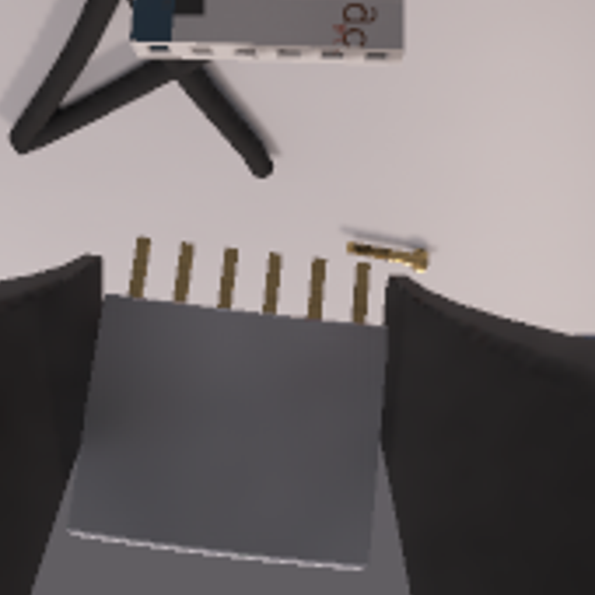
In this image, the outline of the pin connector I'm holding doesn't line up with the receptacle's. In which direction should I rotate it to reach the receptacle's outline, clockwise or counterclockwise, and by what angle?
Counterclockwise, 5.1°.

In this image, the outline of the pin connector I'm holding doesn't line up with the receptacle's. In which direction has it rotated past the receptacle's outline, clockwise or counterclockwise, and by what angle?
Clockwise, 5.1°.

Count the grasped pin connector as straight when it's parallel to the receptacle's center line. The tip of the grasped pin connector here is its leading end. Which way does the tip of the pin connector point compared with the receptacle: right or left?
Right

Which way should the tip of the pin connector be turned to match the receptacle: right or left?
Left

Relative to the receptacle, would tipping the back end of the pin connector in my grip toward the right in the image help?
Yes

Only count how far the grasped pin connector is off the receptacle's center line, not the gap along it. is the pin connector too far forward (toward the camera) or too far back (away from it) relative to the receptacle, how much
too far back, 4.6 mm

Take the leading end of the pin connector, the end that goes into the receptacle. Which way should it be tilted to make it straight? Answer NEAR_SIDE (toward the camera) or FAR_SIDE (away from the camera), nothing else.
NEAR_SIDE
